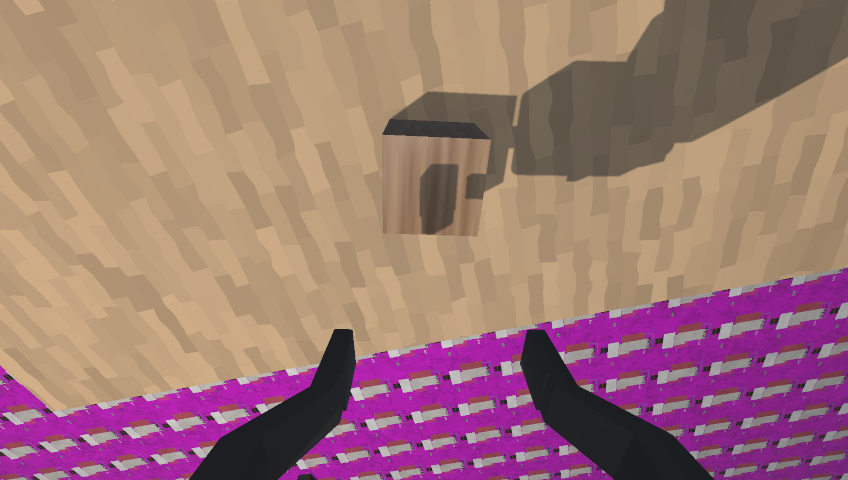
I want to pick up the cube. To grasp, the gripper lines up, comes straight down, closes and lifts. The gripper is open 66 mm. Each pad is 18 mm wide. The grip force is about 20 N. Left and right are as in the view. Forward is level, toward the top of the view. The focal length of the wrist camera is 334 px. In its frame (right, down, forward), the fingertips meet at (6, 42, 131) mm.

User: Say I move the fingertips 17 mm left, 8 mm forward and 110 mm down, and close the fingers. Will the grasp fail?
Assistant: Yes

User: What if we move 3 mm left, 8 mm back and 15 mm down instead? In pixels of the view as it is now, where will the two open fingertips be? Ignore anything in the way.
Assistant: (355, 333) and (504, 333)

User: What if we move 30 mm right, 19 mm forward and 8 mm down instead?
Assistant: (430, 292) and (599, 293)

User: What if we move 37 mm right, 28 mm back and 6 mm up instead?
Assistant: (448, 406) and (606, 405)

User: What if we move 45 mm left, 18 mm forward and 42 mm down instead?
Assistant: (270, 253) and (410, 255)

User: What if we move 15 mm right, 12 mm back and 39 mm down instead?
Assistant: (399, 305) and (527, 306)

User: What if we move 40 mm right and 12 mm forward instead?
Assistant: (460, 322) and (633, 322)

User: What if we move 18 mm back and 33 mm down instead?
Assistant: (368, 324) and (499, 325)

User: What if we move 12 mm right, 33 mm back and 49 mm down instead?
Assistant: (395, 324) and (511, 324)
